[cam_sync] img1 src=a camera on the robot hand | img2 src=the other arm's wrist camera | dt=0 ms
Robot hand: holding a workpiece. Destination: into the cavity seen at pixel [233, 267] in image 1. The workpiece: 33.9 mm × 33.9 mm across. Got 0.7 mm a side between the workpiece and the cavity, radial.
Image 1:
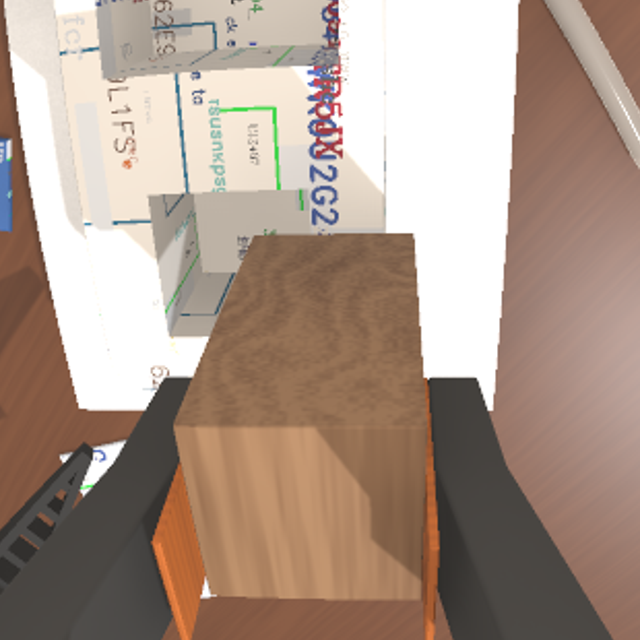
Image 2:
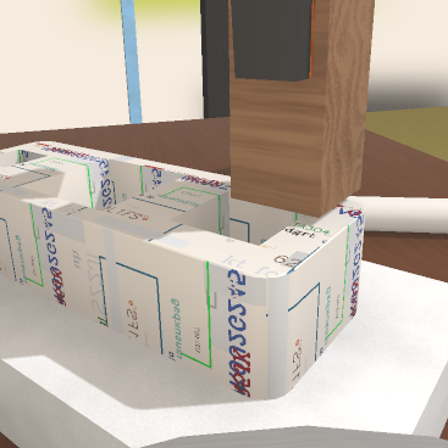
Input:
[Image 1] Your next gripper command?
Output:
Shift the workpiece 24.2 mm to the left and 0.7 mm nearer to the camera. Then guide it straight in.
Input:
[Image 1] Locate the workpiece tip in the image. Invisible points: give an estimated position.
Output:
(336, 305)
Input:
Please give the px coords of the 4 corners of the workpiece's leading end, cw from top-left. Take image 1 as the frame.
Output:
(254, 234), (414, 233), (412, 370), (266, 370)
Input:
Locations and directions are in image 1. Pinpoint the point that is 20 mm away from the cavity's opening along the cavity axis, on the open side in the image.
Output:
(215, 307)
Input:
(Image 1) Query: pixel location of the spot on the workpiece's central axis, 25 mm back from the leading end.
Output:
(327, 363)
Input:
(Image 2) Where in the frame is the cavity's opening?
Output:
(241, 214)
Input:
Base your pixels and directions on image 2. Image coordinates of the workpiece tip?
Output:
(296, 193)
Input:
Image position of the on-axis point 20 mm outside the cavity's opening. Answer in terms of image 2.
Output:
(241, 157)
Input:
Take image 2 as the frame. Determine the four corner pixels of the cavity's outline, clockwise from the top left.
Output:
(168, 220), (228, 190), (313, 209), (258, 245)
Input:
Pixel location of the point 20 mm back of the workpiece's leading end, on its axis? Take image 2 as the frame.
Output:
(298, 139)
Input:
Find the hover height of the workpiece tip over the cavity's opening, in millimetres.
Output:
2.5
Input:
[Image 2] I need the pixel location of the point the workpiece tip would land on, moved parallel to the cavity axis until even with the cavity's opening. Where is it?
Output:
(296, 199)
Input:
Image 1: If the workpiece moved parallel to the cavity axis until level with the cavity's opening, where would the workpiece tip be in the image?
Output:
(336, 300)
